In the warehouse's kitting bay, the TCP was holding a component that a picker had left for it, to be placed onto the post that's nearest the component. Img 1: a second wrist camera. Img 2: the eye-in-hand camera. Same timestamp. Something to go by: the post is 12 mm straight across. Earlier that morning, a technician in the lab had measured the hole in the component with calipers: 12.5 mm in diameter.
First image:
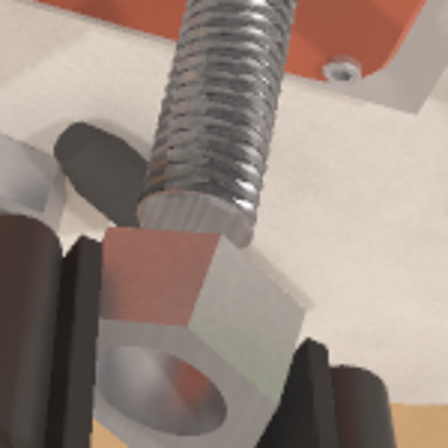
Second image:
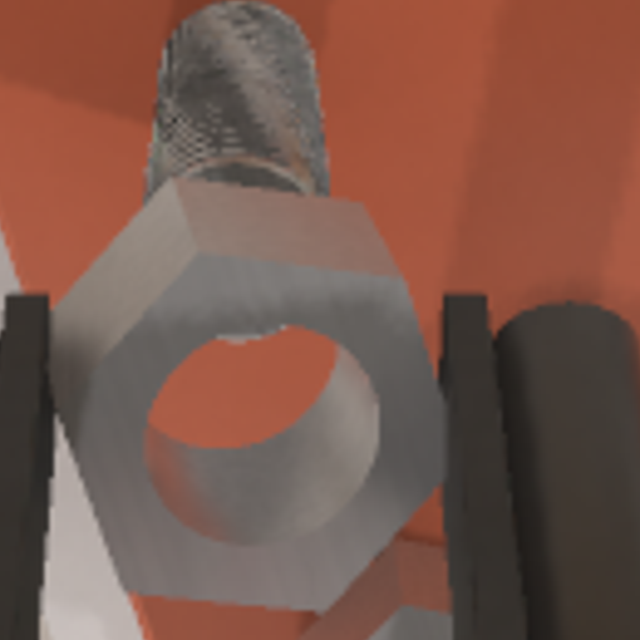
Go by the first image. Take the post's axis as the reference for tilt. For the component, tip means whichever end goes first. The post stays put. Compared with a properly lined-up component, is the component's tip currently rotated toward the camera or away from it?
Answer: The tip is rotated 8° away from the camera.
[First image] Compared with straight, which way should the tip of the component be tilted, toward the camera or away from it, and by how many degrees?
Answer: Toward the camera, 8°
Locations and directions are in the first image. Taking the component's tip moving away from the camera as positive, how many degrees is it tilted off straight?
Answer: 8°
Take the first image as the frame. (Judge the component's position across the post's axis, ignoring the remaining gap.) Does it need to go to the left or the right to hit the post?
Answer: left
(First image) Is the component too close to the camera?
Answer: Yes.
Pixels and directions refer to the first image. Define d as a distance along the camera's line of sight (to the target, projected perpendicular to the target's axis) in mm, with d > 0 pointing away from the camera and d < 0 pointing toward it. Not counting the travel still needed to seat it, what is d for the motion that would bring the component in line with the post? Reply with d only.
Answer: 2.1
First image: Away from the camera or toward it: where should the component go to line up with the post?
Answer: Away from it
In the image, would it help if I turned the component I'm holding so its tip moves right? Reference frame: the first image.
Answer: No
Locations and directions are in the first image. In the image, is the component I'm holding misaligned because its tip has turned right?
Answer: Yes
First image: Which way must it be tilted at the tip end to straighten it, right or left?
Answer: left
